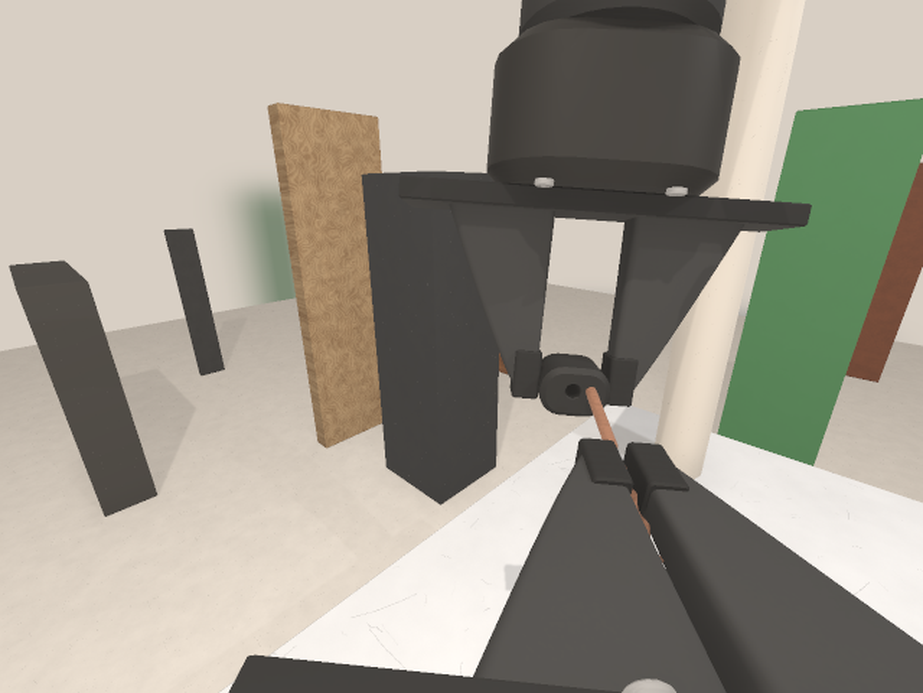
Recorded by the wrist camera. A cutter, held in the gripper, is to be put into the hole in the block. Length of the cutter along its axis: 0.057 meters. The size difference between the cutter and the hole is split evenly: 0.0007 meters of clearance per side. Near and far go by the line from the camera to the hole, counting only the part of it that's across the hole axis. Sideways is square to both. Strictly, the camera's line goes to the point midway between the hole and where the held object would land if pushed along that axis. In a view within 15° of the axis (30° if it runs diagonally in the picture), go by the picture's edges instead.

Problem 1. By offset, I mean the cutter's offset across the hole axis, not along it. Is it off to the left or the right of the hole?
right
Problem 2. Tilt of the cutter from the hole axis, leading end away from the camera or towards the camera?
towards
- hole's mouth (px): x=573, y=391
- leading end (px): x=590, y=391
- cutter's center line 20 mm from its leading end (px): x=606, y=433
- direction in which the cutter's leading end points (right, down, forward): [0.05, -0.47, 0.88]
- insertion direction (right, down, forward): [0.05, -0.28, 0.96]
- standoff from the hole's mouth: 2.3 mm
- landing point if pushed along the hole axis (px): x=589, y=388
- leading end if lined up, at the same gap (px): x=574, y=394
